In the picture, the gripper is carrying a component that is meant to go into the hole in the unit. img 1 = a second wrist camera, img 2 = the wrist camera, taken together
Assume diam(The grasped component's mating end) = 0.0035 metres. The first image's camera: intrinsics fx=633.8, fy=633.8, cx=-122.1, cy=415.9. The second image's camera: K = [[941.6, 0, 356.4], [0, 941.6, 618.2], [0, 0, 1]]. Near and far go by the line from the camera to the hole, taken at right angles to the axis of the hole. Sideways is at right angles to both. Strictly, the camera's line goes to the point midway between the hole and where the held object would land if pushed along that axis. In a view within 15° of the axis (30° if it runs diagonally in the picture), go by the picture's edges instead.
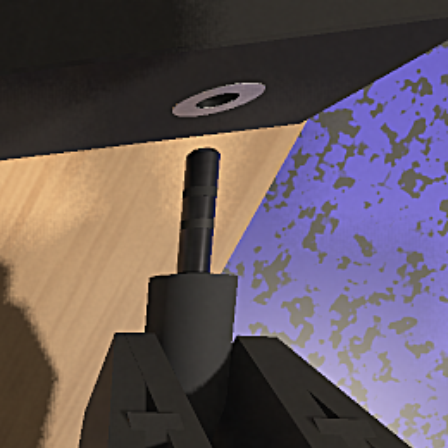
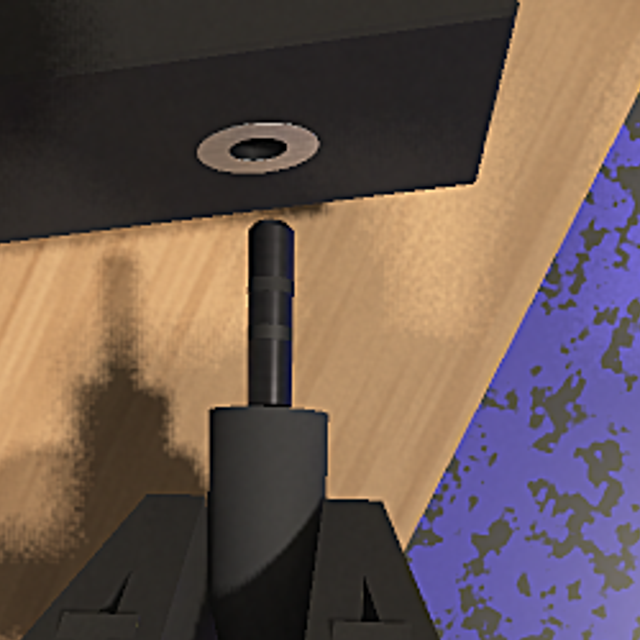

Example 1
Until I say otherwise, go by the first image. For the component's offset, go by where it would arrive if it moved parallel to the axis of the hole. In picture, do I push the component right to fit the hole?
Yes
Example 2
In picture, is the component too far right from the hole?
No
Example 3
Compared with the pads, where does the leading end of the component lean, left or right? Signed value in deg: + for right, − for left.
0
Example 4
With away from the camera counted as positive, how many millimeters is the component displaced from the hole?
3.3 mm
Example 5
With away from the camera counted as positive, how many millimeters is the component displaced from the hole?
3.3 mm
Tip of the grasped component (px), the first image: [203, 150]
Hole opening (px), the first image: [217, 100]
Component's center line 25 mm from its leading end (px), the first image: [184, 372]
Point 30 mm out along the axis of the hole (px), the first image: [231, 381]
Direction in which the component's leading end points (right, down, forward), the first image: [0.03, -0.99, -0.12]
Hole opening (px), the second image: [258, 149]
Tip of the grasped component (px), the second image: [272, 224]
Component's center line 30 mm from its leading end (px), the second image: [265, 616]
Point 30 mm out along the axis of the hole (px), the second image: [305, 566]
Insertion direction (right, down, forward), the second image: [-0.11, -0.99, -0.10]
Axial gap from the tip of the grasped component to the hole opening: 4.1 mm
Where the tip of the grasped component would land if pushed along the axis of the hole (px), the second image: [265, 167]
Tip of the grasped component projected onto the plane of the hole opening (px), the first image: [201, 113]
